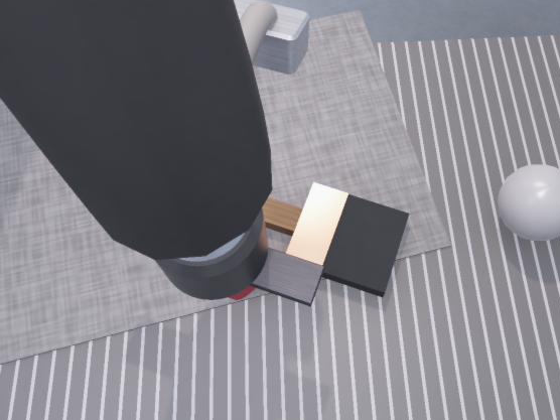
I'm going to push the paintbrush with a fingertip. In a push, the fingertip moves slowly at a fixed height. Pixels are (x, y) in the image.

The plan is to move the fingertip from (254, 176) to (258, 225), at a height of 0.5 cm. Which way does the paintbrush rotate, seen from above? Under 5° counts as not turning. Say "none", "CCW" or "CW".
CCW

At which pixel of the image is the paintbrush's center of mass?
(310, 226)

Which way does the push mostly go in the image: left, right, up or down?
down
